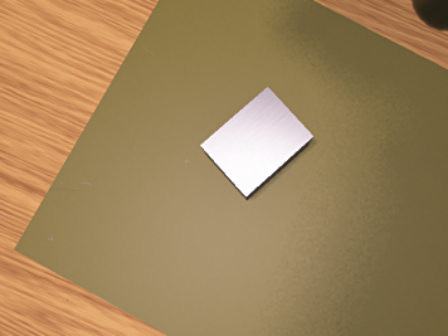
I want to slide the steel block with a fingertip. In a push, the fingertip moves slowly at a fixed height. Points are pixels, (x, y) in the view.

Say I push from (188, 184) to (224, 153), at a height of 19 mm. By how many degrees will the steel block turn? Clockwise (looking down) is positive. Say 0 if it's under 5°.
14
